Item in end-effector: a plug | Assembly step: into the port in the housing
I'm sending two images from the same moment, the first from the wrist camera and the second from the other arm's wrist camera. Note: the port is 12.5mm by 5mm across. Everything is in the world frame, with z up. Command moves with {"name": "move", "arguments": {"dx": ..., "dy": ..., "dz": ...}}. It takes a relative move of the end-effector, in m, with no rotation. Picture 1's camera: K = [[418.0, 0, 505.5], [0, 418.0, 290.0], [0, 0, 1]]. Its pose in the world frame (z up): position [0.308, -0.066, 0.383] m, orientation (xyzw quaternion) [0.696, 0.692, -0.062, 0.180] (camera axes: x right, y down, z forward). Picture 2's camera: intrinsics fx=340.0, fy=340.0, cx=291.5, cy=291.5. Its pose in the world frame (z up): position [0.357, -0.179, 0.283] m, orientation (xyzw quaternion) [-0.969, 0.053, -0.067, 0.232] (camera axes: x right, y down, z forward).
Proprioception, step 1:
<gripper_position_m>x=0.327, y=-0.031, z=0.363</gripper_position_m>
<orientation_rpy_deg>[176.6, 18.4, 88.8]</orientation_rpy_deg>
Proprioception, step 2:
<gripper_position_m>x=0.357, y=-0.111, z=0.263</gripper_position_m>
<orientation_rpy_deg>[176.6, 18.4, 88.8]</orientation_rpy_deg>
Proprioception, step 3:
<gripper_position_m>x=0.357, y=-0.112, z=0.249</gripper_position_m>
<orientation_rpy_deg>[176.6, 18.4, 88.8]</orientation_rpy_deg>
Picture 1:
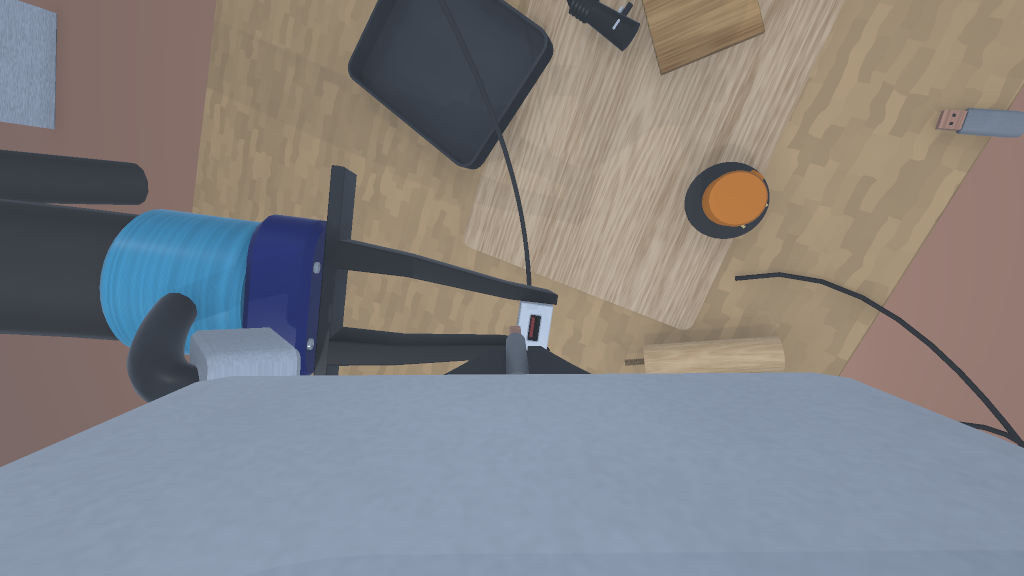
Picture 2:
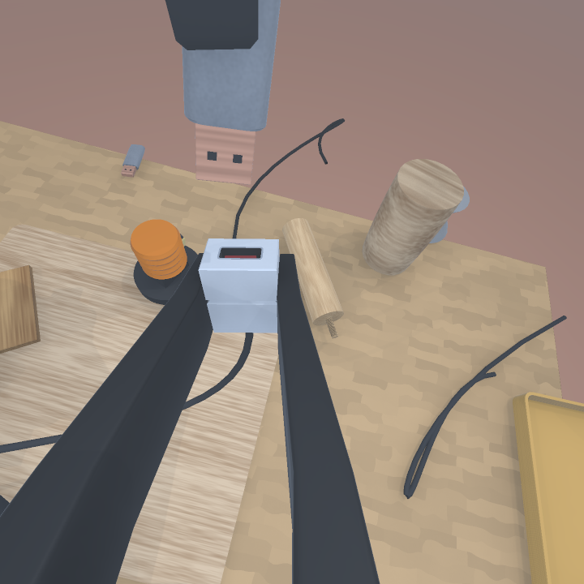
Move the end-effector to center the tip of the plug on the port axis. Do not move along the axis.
{"name": "move", "arguments": {"dx": 0.001, "dy": 0.009, "dz": -0.003}}

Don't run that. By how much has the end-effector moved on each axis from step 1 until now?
x=0.030, y=-0.081, z=-0.114
